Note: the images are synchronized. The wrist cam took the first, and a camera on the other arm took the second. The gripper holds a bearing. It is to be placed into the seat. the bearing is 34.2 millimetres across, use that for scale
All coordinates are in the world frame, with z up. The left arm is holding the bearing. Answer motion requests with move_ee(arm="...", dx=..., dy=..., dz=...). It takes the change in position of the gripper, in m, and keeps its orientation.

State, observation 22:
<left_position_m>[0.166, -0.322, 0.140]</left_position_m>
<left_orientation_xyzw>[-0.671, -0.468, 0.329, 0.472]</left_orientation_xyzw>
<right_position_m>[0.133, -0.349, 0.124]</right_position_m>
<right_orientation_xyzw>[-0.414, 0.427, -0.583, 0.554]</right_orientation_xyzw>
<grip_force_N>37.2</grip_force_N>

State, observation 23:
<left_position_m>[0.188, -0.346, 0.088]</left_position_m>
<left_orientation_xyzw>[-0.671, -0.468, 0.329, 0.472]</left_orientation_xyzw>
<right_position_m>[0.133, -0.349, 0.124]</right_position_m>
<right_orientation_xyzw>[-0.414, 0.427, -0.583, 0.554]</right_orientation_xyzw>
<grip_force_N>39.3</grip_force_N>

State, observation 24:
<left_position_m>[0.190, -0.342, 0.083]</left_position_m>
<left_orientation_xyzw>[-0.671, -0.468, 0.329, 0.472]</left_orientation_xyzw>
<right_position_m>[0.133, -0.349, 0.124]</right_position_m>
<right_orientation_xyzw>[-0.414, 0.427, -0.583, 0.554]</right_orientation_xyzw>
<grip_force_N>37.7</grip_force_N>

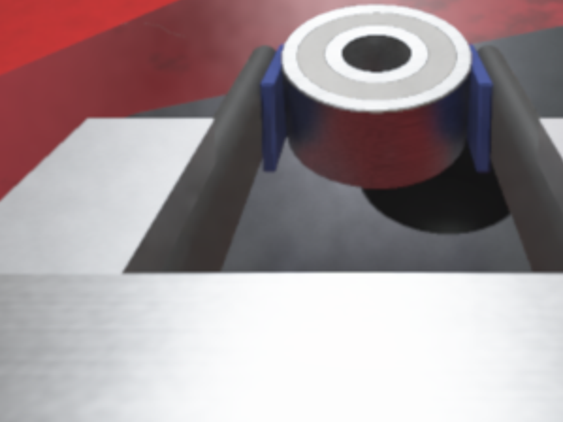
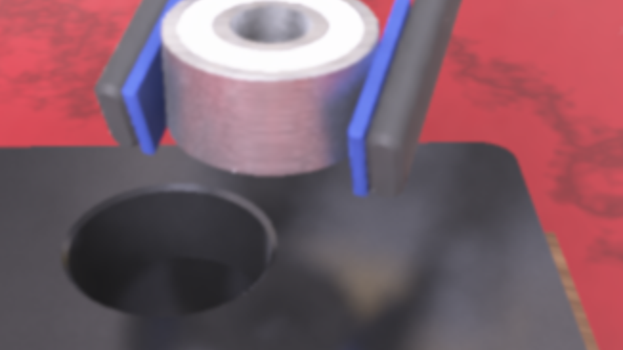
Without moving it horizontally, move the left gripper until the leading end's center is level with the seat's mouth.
move_ee(arm="left", dx=0.000, dy=0.000, dz=-0.022)
